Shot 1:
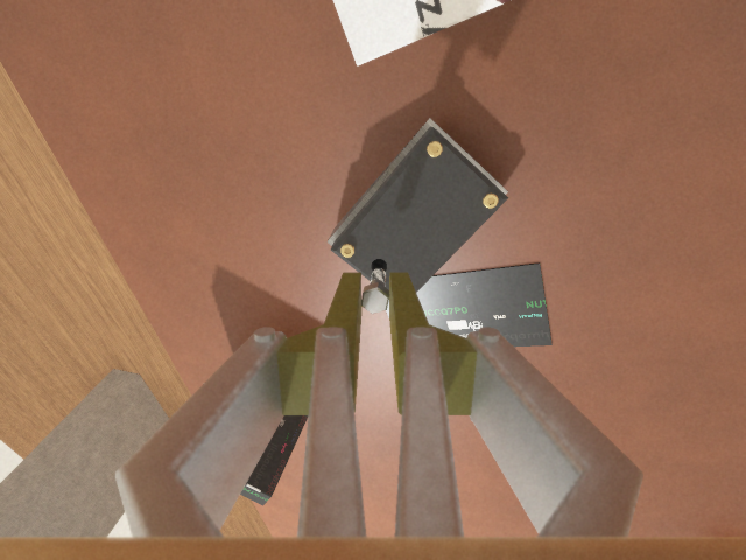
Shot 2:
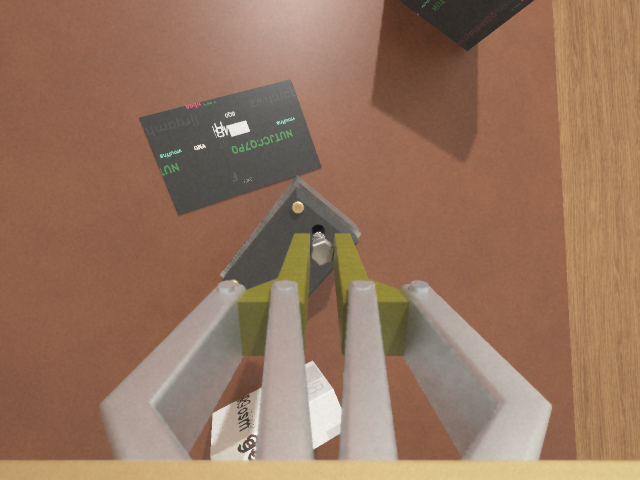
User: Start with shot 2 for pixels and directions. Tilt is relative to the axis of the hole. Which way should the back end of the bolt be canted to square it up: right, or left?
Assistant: It should be canted left.

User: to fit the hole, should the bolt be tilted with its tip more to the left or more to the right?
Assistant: right

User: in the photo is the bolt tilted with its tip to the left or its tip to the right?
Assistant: left
